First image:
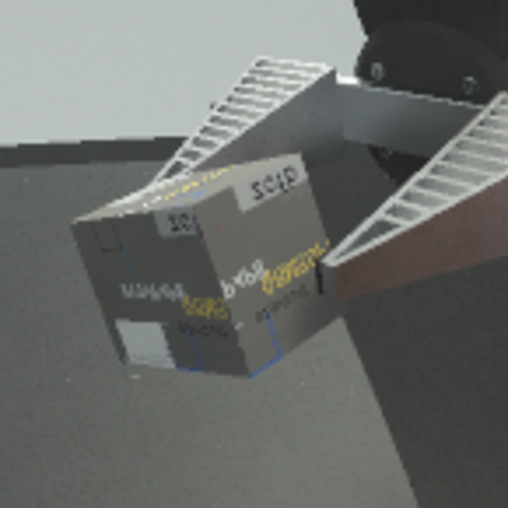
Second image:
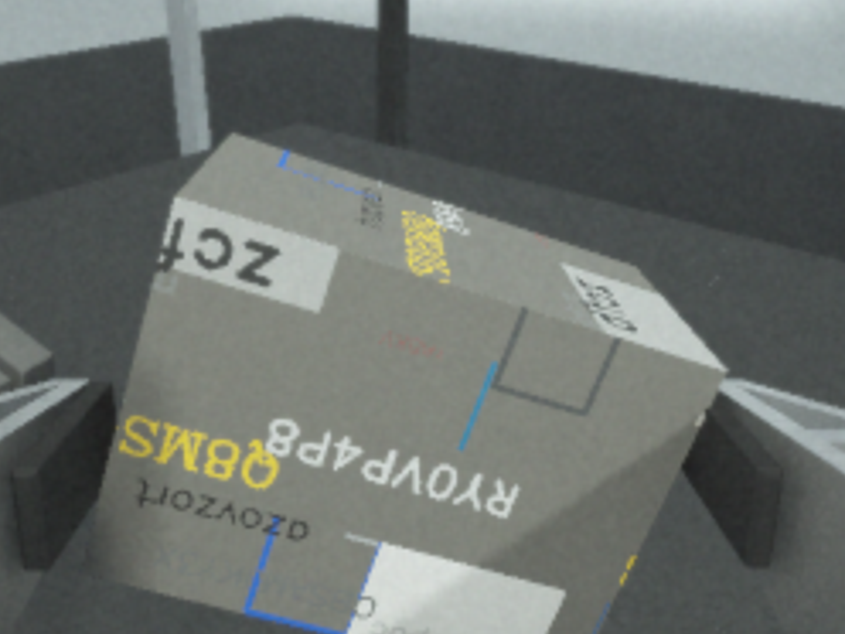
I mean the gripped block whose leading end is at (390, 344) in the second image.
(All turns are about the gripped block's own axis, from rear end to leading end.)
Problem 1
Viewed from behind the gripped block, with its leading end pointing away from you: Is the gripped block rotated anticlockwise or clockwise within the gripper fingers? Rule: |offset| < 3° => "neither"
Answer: Clockwise
